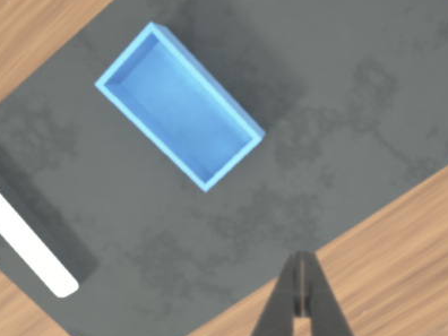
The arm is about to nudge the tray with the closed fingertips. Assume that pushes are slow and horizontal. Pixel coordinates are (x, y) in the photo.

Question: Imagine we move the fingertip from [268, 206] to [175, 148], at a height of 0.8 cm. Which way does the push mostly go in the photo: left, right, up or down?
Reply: left

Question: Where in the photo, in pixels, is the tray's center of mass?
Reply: [187, 110]

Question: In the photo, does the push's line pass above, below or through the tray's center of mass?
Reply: Below it

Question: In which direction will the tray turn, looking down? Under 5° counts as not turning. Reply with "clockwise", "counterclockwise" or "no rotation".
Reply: clockwise
